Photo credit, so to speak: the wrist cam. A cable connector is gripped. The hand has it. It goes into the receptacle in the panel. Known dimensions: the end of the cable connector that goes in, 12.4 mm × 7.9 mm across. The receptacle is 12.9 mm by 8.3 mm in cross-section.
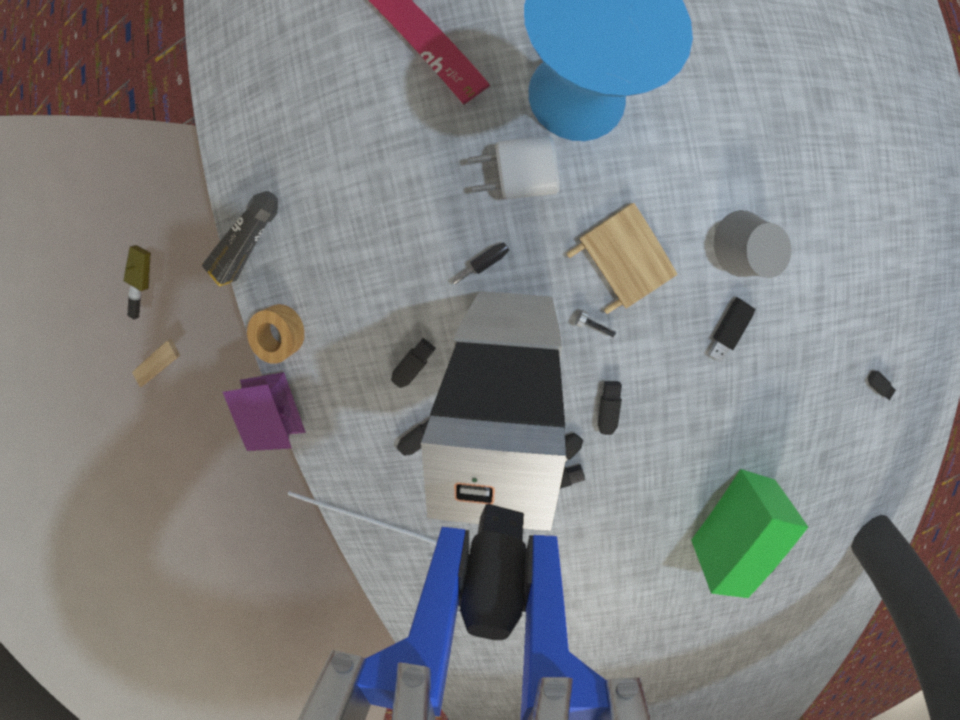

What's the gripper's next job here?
Turn the cable connector 14 degrees counterclockwise, as seen from its tail end. Shift the cable connector 10 mm left and 9 mm away from the camera. Then push it straight in.
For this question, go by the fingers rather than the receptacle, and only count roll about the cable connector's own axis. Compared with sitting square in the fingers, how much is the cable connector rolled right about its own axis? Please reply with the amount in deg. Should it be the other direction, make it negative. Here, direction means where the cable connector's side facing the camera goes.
14
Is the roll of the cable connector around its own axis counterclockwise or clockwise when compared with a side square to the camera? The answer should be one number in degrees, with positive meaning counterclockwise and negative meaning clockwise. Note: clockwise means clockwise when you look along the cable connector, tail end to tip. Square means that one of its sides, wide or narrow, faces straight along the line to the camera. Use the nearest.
-14
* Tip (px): (501, 515)
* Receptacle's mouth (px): (474, 493)
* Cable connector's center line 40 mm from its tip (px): (488, 630)
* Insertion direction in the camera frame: [0.11, -0.49, 0.87]
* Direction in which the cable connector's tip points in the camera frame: [0.11, -0.48, 0.87]
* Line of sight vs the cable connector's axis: 49 degrees
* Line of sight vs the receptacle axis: 47 degrees
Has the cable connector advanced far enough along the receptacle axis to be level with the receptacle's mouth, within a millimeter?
No
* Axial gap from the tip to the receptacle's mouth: 15 mm
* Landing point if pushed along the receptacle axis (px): (505, 480)
